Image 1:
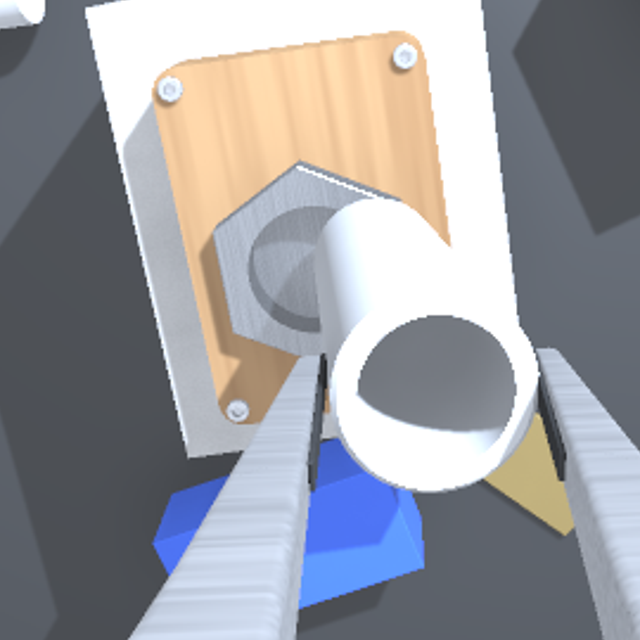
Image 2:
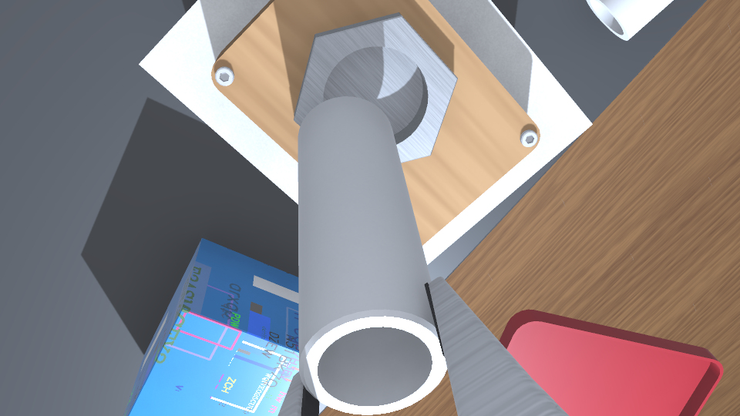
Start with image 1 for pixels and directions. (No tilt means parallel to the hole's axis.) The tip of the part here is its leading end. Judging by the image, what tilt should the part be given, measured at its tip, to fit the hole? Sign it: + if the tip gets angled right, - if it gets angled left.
5°

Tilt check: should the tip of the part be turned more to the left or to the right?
right

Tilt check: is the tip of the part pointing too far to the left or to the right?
left

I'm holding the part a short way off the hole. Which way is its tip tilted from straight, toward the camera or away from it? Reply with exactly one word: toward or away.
away

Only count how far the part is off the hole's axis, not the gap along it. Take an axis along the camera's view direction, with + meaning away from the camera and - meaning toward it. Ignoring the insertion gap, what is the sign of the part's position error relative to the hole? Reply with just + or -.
-

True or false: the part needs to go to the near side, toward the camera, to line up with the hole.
False

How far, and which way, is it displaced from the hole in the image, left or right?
16.1 mm right

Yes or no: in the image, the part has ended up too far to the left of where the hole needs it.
No

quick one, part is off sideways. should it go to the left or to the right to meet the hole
to the left
